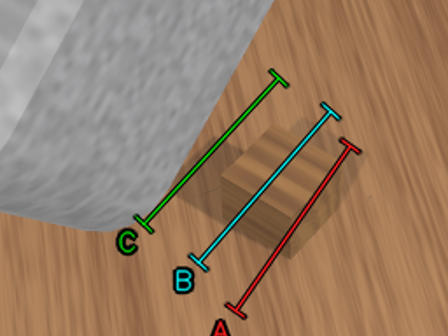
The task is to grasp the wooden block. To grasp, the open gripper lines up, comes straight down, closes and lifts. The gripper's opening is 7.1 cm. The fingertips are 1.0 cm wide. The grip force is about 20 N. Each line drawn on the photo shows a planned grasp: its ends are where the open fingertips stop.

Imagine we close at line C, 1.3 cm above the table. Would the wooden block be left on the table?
Yes
